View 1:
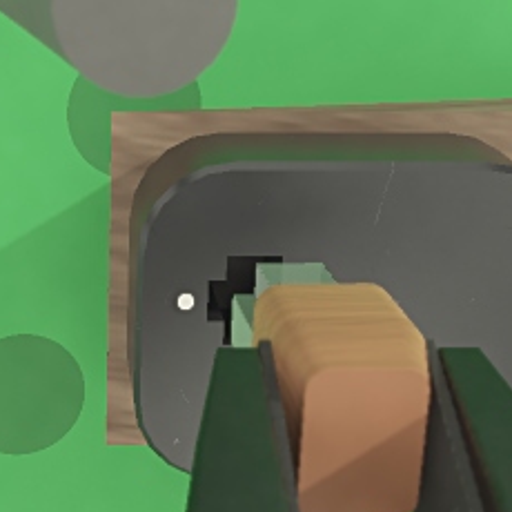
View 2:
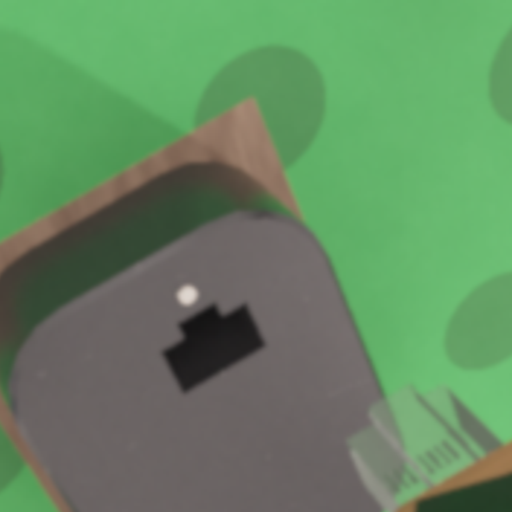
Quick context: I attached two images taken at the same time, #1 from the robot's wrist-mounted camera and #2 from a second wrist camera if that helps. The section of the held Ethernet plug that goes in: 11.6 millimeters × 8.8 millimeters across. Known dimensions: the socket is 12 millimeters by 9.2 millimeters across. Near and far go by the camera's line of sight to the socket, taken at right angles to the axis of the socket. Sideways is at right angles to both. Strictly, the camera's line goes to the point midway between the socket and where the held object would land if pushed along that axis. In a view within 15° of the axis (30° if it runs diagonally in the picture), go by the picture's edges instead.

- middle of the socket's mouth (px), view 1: [252, 301]
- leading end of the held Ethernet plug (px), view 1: [285, 317]
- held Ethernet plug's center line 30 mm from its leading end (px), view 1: [354, 434]
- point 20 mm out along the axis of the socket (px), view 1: [275, 356]
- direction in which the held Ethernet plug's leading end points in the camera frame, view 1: [-0.04, -0.38, 0.92]
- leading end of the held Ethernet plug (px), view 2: [402, 433]
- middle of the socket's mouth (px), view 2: [214, 348]
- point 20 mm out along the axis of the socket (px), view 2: [275, 426]
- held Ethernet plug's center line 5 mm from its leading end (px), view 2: [425, 458]
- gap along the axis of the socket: 34.6 mm
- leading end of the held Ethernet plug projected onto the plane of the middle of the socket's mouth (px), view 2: [277, 297]
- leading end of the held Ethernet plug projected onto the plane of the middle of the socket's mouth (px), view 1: [242, 227]
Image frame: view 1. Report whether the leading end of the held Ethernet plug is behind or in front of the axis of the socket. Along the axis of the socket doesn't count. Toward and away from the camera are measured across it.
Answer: in front
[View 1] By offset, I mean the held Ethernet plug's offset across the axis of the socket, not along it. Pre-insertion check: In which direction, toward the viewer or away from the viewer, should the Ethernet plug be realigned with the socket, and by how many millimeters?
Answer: Away from the viewer, 9.5 mm
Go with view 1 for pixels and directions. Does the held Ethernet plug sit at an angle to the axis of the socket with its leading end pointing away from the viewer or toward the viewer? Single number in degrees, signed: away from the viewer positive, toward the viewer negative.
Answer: -0.9
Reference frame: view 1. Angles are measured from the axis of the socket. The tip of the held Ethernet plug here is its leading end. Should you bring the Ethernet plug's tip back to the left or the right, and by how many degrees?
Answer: The right, 1.9°
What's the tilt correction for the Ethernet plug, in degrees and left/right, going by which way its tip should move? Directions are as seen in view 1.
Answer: 1.9° right
